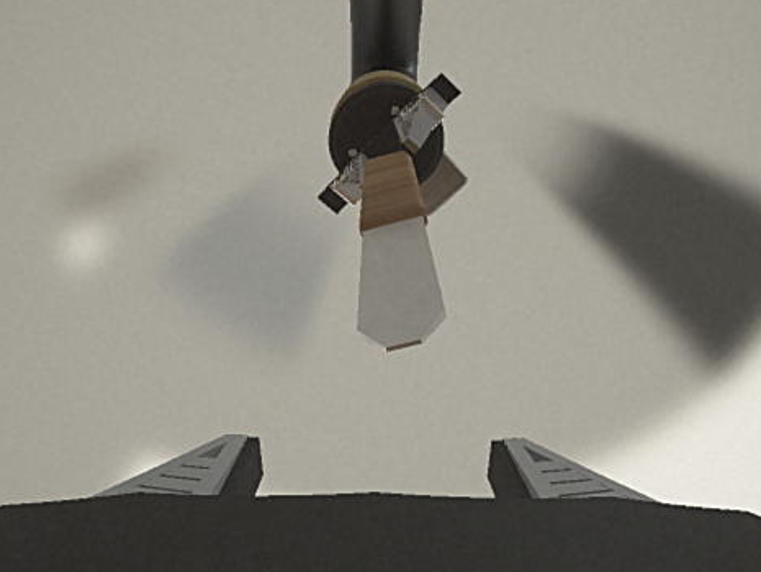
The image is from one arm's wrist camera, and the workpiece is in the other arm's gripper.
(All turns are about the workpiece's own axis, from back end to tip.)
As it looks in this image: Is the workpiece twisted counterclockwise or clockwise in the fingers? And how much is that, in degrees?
clockwise, 31°
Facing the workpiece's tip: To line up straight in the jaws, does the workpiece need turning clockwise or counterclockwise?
counterclockwise
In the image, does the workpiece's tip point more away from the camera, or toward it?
toward
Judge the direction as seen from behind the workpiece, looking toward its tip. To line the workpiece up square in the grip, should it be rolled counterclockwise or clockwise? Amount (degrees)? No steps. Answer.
clockwise, 31°
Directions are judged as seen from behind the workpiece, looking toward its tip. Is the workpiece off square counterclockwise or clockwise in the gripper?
counterclockwise
